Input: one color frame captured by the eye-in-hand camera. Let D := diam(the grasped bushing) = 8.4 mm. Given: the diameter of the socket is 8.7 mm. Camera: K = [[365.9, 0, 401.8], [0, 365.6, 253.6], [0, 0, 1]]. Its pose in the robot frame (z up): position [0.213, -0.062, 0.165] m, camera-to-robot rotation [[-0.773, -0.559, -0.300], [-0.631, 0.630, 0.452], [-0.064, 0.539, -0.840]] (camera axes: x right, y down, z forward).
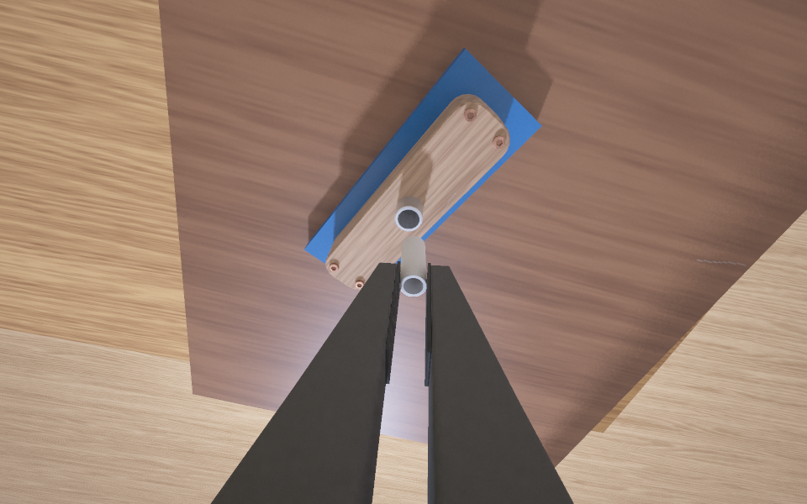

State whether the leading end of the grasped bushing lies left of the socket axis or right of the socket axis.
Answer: right
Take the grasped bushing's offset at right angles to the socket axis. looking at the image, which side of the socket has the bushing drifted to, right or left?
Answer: right
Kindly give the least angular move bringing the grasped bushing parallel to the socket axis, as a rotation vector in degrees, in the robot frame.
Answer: [-2, 1, 0]
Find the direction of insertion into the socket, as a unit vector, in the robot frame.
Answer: [0.00, 0.00, -1.00]
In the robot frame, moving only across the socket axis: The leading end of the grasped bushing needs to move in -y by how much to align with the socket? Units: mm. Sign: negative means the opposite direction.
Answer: 0.0
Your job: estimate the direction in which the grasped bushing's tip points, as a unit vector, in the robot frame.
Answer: [0.01, 0.04, -1.00]
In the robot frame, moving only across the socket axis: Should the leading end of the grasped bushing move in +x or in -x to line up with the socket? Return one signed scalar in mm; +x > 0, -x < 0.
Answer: 3.4
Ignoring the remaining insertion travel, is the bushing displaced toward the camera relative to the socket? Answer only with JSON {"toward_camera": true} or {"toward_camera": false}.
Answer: {"toward_camera": false}
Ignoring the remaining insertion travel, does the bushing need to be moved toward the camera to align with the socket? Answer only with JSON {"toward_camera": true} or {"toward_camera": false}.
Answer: {"toward_camera": true}
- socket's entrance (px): (408, 219)
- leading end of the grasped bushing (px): (413, 246)
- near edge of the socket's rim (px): (409, 209)
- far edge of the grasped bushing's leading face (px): (412, 255)
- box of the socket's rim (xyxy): [397, 209, 419, 229]
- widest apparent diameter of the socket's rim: 22 px
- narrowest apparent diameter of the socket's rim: 19 px
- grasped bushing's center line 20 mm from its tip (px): (413, 277)
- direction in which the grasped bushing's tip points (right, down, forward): [0.03, -0.52, 0.86]
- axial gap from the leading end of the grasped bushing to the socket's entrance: 16.6 mm
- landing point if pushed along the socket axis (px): (415, 224)
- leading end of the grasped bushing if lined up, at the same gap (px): (406, 240)
